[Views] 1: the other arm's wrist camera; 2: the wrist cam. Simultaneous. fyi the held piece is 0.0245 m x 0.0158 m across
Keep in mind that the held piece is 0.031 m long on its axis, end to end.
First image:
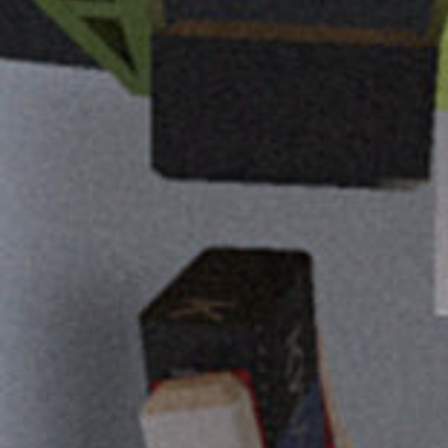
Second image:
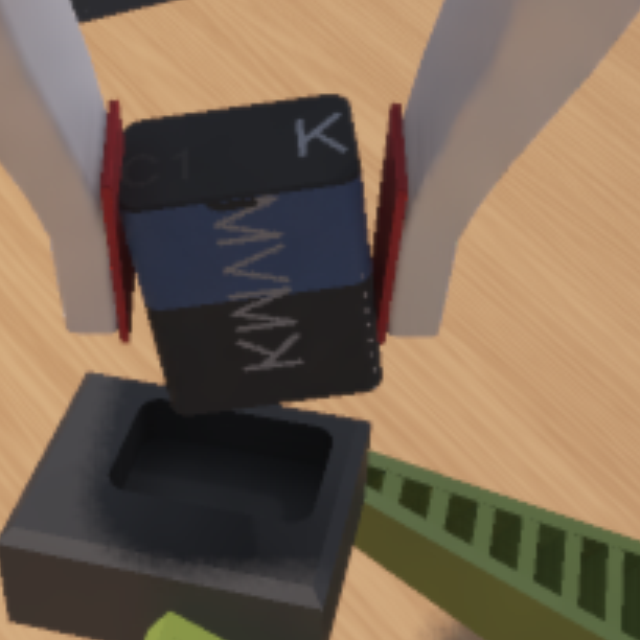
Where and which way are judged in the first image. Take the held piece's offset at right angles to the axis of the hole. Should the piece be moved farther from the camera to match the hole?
Yes

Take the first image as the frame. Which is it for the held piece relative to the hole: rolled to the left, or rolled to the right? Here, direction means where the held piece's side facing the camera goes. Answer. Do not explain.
left

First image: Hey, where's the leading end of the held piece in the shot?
(229, 281)

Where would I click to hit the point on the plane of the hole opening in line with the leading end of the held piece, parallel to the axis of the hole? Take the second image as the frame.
(272, 442)

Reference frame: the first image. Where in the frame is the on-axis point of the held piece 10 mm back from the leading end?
(236, 353)

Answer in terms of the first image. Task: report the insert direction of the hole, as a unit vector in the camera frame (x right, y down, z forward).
[0.05, -0.96, -0.29]

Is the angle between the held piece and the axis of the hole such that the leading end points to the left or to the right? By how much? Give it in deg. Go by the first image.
left, 7 degrees

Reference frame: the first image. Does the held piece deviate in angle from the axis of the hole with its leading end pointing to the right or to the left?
left

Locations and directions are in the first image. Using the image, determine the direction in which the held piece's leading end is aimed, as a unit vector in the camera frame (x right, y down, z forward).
[-0.07, -0.91, -0.40]

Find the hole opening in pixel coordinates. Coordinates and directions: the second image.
(222, 457)

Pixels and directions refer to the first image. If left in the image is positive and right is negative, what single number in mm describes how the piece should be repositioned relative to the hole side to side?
-4.2 mm

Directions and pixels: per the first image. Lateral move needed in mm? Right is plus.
4.2 mm

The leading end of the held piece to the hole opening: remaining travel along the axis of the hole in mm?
14.0 mm

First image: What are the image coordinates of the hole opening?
(266, 163)

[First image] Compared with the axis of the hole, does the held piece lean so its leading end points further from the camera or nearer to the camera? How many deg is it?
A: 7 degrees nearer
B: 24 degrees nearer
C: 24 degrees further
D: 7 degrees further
A

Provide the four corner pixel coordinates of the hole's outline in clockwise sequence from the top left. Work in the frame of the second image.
(145, 395), (337, 429), (309, 526), (102, 486)

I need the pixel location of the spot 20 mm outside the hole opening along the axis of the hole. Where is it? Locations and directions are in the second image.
(221, 332)

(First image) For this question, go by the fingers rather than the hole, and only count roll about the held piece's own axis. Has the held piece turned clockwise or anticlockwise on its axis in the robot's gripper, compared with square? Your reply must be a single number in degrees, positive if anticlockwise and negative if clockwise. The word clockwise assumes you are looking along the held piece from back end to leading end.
3

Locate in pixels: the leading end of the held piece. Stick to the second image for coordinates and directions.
(274, 357)

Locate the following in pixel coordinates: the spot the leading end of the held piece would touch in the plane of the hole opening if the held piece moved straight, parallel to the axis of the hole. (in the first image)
(232, 169)
